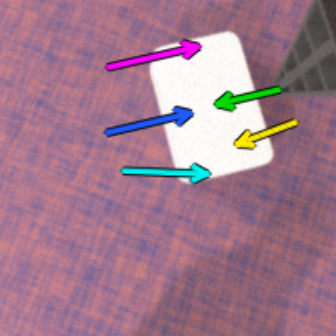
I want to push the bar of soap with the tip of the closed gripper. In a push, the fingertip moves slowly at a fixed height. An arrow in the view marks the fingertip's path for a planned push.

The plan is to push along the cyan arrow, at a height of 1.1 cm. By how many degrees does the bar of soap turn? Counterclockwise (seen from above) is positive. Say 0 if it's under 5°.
19
